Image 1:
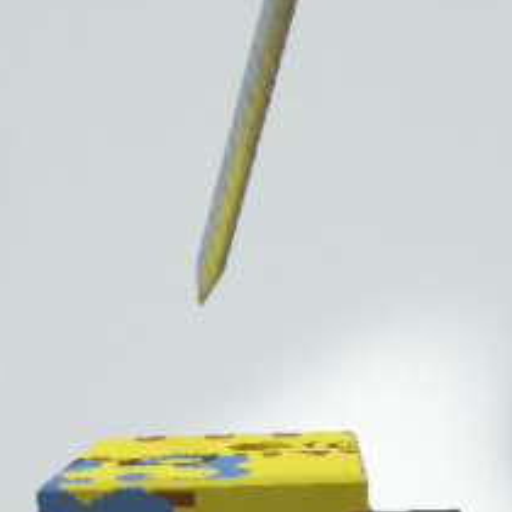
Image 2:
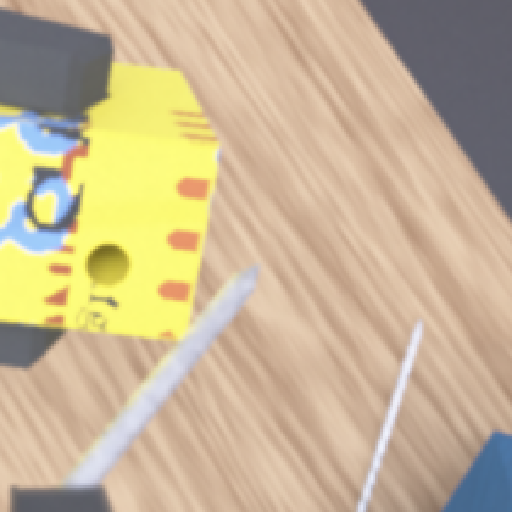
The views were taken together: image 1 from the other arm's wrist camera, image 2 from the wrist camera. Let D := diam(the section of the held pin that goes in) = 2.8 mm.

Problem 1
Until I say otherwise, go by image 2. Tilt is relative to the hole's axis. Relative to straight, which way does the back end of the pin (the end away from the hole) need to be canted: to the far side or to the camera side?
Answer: Camera side

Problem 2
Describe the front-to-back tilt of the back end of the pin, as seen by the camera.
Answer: Leaning away from the camera

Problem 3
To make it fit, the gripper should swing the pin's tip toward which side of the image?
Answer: Left

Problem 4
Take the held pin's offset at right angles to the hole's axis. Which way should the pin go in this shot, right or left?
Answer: It should go left.

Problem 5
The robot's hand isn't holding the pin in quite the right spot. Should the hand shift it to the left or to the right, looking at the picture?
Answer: It should shift it to the left.

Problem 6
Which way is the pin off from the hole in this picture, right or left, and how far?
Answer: Right, 15.7 mm
